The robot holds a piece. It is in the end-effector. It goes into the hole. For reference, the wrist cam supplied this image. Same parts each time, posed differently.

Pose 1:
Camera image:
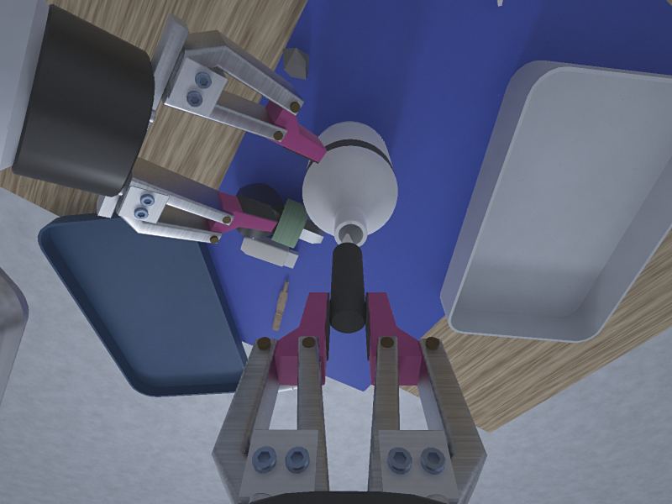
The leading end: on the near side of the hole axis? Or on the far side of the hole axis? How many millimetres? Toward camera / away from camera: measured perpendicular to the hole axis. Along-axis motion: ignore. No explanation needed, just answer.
Near side, 0.6 mm

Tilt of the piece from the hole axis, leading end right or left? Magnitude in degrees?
0°

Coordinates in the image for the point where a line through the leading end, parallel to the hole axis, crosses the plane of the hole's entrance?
(347, 234)

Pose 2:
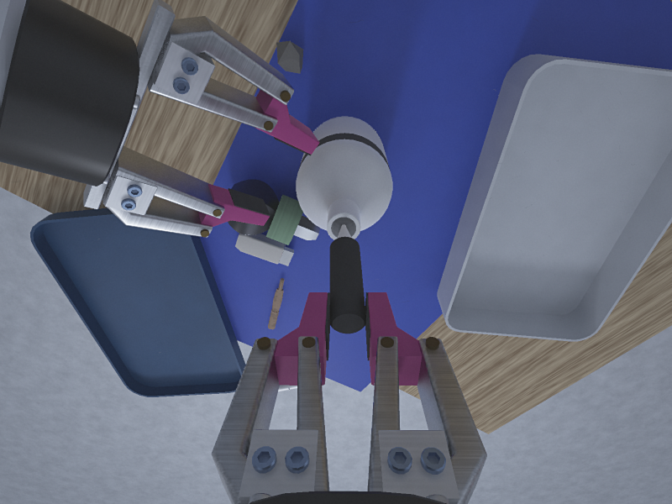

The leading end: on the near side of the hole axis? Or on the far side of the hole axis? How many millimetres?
Near side, 1.9 mm

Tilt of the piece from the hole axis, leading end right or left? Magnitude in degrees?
Left, 2°

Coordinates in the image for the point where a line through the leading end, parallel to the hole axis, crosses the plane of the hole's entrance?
(343, 225)

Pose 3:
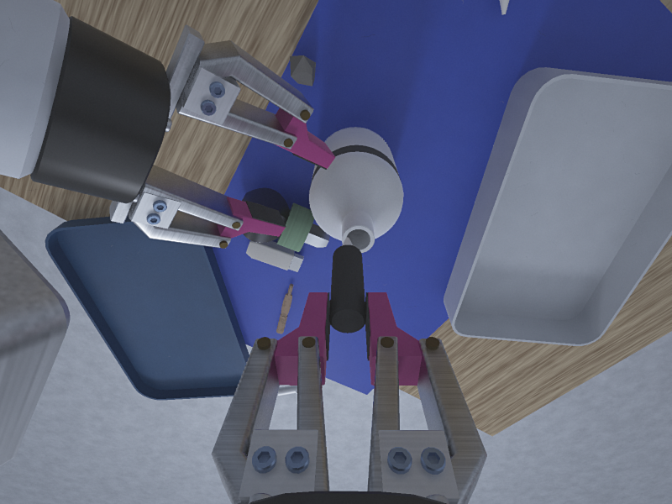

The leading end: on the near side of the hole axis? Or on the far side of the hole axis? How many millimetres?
Near side, 2.1 mm

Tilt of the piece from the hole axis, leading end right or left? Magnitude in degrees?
0°

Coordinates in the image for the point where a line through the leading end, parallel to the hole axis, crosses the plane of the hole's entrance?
(347, 236)

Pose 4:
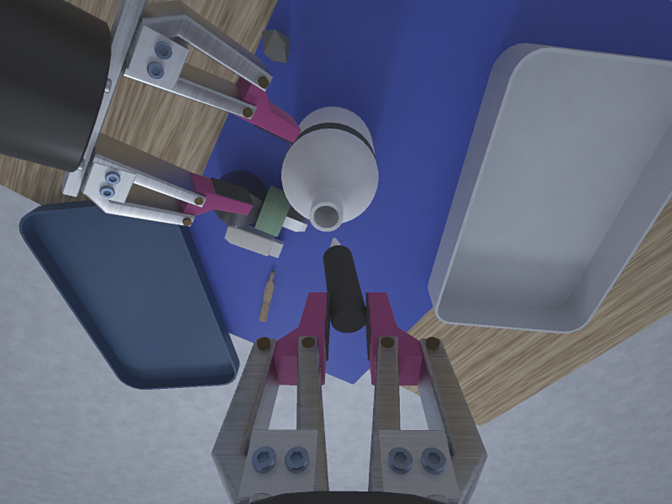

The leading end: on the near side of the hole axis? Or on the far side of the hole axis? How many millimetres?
Far side, 11.4 mm

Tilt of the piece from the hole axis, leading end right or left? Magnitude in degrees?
Left, 7°

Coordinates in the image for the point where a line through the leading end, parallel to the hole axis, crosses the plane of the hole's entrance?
(334, 236)

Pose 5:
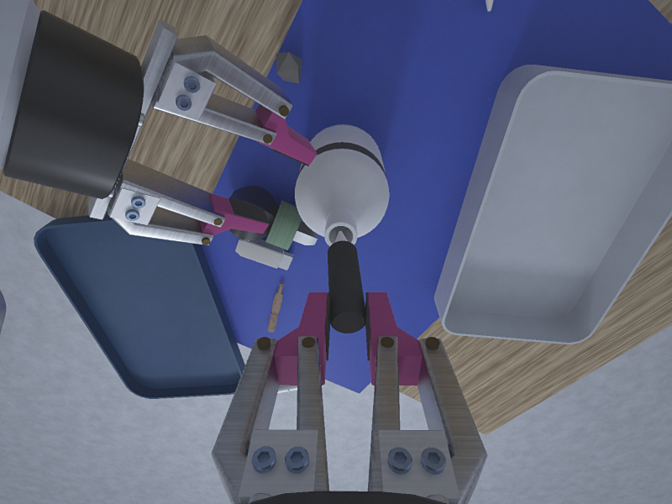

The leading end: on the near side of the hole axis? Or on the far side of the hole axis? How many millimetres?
Near side, 4.2 mm

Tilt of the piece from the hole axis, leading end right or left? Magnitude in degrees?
Left, 4°

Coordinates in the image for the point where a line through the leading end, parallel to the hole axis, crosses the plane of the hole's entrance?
(340, 229)

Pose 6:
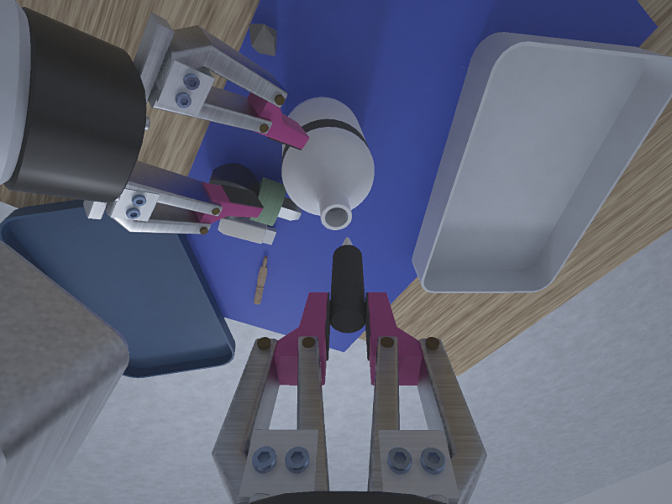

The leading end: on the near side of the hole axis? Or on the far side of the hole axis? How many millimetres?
Far side, 3.3 mm

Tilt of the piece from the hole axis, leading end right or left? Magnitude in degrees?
Right, 6°

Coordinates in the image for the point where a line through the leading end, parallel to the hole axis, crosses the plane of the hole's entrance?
(343, 220)

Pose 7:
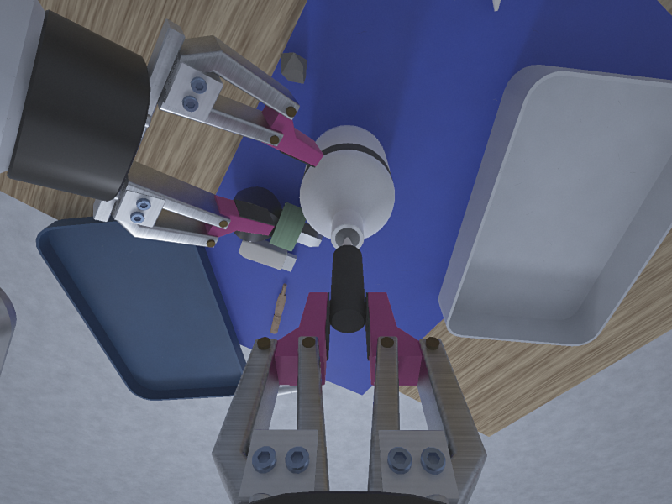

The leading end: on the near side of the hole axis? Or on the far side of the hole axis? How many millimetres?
0.0 mm

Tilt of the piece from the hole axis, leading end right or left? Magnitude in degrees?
0°

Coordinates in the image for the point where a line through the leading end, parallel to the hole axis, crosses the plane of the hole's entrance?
(347, 238)

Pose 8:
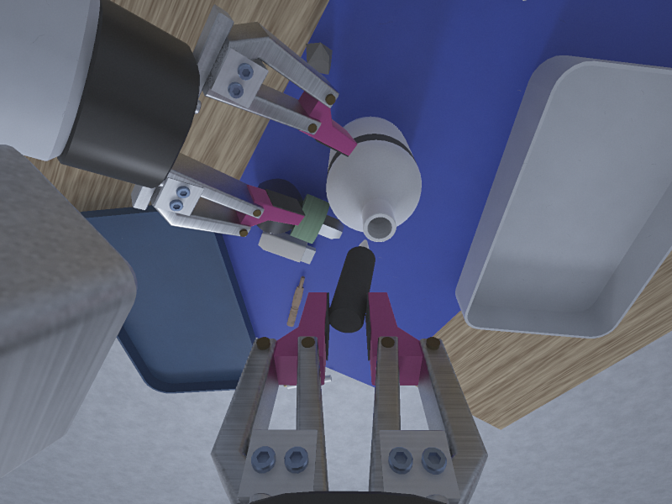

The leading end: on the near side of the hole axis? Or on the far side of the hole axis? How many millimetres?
Far side, 4.2 mm

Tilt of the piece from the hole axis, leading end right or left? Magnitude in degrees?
Right, 9°

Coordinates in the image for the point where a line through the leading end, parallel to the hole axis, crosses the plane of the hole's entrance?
(364, 236)
